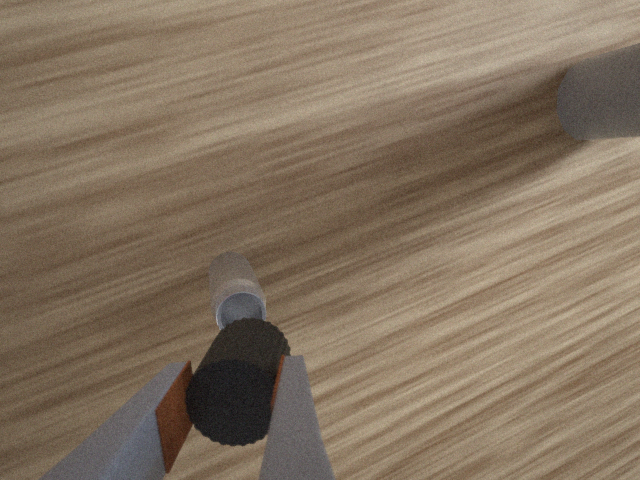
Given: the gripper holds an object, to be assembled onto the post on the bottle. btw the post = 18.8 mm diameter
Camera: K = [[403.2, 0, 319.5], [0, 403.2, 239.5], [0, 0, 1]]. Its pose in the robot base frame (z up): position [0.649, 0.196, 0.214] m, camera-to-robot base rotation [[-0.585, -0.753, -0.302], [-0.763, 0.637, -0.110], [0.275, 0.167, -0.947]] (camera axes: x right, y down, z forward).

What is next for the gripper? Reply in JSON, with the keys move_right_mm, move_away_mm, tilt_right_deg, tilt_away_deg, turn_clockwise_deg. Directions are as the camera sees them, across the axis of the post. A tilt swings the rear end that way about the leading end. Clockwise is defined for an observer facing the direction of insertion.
{"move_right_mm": 0.1, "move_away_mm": -0.3, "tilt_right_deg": 17, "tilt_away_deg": 2, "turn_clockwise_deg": 0}
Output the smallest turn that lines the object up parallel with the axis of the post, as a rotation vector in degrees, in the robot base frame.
[15, -9, 0]
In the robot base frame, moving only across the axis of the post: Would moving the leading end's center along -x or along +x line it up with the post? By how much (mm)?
0.3 mm +x
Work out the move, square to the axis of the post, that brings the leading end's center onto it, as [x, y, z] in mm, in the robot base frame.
[0.3, -0.2, 0.0]
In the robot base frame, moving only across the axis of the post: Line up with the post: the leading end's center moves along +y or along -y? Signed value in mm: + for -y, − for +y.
0.2
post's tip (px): (241, 316)
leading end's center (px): (251, 354)
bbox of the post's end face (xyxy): [216, 291, 266, 339]
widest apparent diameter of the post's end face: 51 px
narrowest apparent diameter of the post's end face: 47 px
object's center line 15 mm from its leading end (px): (241, 381)
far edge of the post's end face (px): (247, 338)
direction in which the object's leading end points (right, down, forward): [0.02, -0.21, 0.98]
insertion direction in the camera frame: [-0.28, -0.17, 0.95]
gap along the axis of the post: 32.1 mm
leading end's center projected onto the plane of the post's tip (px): (241, 316)
